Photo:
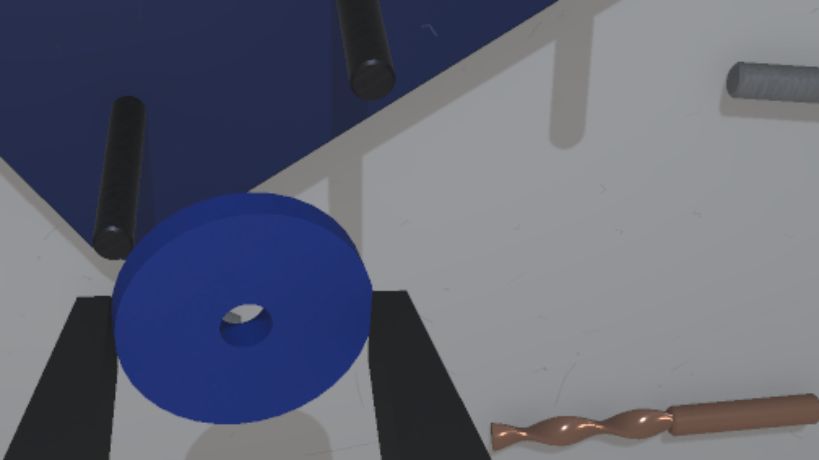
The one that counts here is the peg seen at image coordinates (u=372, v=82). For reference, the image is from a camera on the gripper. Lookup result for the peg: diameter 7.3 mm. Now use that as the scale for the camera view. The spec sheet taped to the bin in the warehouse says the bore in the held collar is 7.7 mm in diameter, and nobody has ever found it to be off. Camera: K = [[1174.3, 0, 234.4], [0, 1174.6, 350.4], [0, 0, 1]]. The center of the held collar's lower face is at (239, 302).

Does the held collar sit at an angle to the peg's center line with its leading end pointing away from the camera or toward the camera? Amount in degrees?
away, 1 deg
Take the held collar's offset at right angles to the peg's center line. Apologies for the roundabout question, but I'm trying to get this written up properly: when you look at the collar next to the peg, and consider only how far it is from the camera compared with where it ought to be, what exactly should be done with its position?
Move it closer to the camera
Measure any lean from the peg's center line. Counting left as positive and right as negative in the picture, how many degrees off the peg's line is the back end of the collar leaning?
-10°
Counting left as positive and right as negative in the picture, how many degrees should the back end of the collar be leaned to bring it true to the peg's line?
10°
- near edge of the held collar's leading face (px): (222, 194)
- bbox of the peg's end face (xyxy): [353, 64, 392, 99]
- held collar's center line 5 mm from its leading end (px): (245, 322)
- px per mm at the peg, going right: 6.3
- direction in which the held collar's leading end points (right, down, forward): [-0.17, -0.62, 0.77]
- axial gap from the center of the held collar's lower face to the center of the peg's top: 34 mm
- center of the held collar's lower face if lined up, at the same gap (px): (396, 203)
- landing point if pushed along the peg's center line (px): (237, 174)
